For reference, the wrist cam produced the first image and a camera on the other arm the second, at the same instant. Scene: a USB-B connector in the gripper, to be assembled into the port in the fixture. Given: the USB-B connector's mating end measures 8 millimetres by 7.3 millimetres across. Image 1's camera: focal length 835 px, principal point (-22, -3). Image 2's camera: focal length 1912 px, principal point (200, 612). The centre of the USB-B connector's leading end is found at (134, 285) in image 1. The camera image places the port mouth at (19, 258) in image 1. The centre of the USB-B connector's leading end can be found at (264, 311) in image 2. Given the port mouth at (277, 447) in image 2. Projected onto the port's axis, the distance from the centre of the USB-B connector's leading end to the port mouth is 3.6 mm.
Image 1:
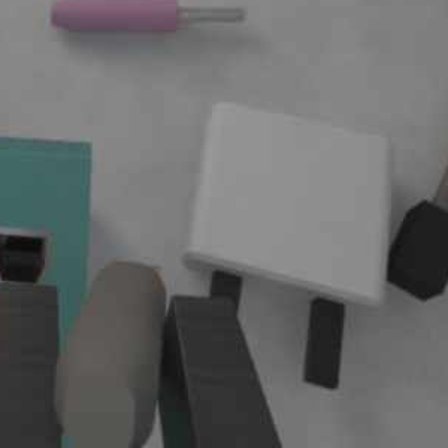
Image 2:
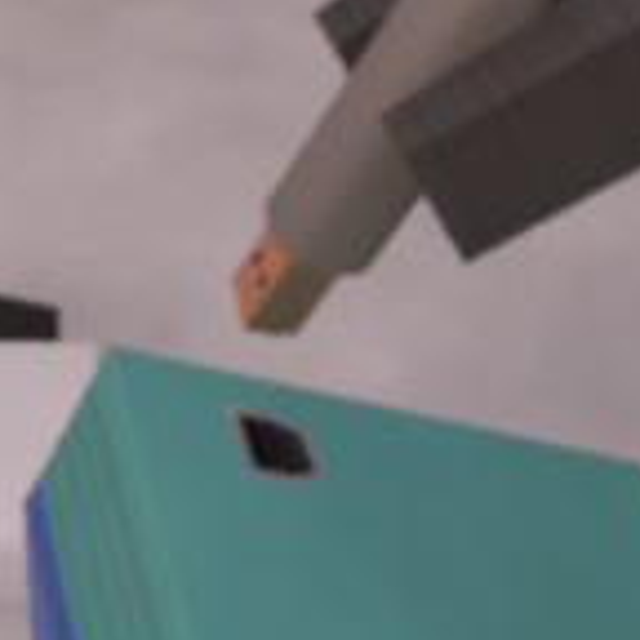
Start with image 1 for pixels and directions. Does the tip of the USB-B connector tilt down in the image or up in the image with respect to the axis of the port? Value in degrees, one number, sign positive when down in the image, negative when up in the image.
1
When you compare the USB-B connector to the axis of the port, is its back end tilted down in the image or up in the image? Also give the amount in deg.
Up, 1°
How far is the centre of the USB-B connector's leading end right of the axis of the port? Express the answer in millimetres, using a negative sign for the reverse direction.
19
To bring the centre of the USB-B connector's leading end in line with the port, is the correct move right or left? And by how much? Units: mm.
Left, 19 mm
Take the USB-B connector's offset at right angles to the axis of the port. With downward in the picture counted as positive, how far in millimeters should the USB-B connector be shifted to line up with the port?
-3 mm
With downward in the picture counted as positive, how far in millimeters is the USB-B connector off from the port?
+3 mm
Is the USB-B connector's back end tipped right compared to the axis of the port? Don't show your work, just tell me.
No
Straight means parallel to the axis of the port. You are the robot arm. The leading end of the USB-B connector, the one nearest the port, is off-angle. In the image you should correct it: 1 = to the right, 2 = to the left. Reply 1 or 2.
2
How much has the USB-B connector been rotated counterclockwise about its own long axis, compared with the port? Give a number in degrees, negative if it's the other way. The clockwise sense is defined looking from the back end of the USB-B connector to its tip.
-1
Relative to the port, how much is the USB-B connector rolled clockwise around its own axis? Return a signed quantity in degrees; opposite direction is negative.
1
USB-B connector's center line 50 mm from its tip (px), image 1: (101, 404)
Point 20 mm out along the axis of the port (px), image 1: (8, 292)
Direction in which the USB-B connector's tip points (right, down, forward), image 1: [0.25, 0.08, 0.97]
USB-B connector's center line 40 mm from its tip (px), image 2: (452, 41)
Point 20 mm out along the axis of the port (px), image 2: (366, 308)
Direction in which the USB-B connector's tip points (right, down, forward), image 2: [-0.44, 0.56, 0.70]
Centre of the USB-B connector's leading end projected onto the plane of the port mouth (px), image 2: (250, 334)
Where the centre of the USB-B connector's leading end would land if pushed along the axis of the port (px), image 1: (133, 279)
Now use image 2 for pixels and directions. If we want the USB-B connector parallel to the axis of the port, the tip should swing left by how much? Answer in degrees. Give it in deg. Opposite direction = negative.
-3
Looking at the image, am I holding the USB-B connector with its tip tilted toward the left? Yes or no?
Yes
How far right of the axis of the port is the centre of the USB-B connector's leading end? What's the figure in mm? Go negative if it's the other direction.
-9
